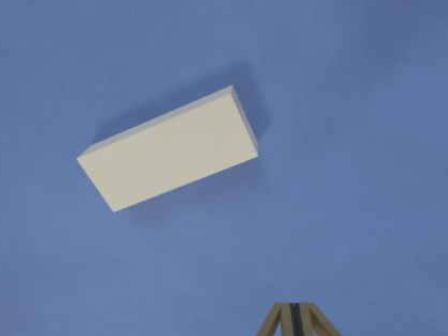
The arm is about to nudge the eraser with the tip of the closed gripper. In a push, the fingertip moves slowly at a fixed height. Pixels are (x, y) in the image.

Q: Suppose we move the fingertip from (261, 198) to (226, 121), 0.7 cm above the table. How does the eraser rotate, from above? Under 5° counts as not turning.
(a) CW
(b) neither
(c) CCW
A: c
